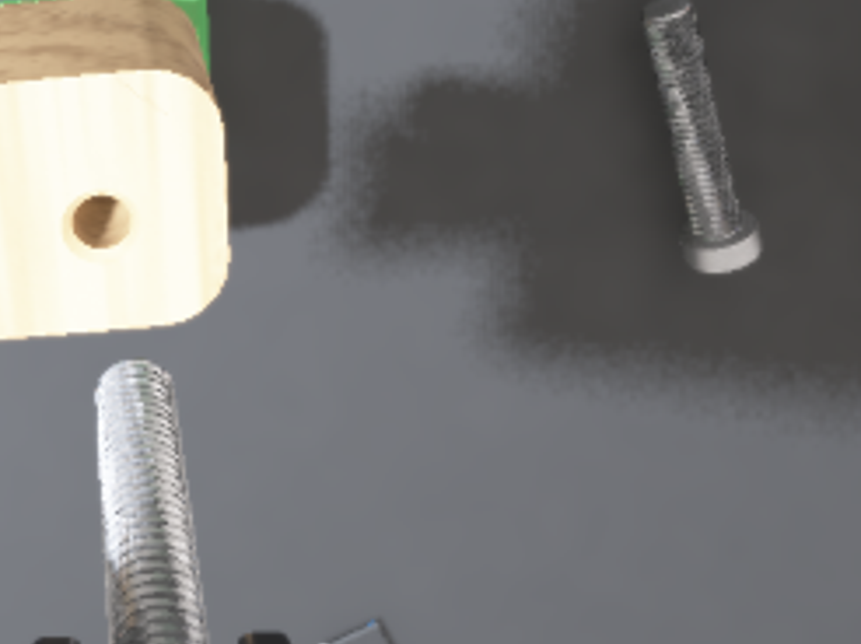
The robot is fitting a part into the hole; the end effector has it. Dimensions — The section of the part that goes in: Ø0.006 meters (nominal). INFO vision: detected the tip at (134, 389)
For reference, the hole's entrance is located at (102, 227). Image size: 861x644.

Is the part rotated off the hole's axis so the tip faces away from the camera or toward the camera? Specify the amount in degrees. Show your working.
If it were straight, the part would be seen about 33° from end-on
It's seen about 34° from end-on
Its rear end leans 34 - 33 = 1° away from the camera, so its tip points toward the camera
So: toward, 1°
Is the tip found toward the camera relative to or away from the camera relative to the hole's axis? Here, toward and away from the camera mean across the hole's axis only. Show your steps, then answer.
Tip at (134, 389), hole at (102, 227)
Gap along the axis ≈ 44.1 mm
Pushed straight in, it lands at (111, 157)
Its miss has a component of 68.5 px toward the camera
Scale that way ≈ 8.68 px/mm
Offset = 68.5 / 8.68 = 7.9 mm
So: toward
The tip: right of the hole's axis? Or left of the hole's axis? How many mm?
right, 1.6 mm
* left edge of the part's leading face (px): (96, 392)
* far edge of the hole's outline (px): (104, 253)
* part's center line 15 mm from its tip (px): (146, 514)
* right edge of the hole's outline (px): (132, 224)
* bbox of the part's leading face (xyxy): [96, 357, 172, 420]
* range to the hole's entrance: 15.0 cm
